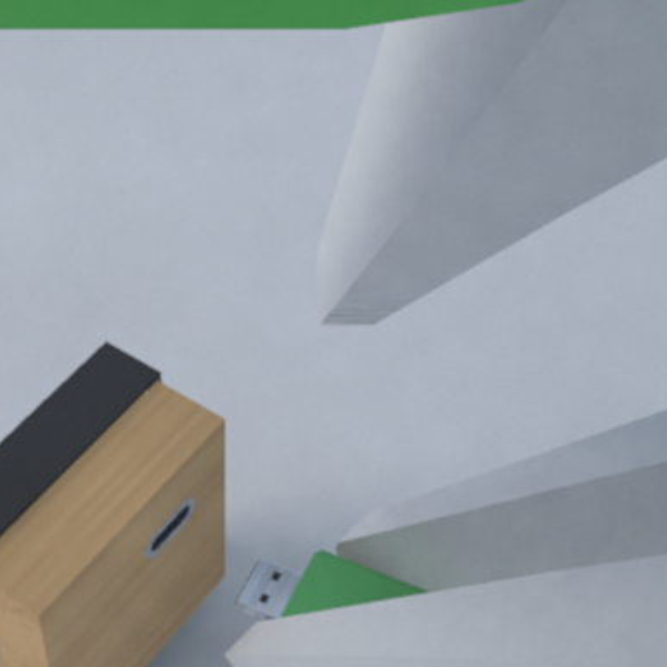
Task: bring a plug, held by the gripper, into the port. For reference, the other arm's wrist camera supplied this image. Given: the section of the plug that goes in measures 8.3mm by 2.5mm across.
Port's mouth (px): (170, 527)
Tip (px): (247, 582)
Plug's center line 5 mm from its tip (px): (282, 596)
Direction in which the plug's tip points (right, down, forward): [-0.88, -0.34, 0.33]
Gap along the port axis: 11.8 mm
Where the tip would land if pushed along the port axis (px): (177, 539)

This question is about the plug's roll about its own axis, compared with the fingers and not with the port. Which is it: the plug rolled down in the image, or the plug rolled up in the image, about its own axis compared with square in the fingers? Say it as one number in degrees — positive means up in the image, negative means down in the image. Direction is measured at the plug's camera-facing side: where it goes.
-5

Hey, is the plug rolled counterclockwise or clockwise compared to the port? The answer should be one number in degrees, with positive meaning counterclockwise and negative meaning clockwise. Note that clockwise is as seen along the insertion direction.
5

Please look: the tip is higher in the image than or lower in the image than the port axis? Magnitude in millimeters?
0.8 mm lower

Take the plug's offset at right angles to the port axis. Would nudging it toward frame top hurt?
No

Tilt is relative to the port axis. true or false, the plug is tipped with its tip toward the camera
true

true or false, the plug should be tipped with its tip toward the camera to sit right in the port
false

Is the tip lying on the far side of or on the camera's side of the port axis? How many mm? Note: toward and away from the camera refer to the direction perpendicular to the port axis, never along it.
4.3 mm to the far side

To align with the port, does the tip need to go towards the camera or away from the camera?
Towards
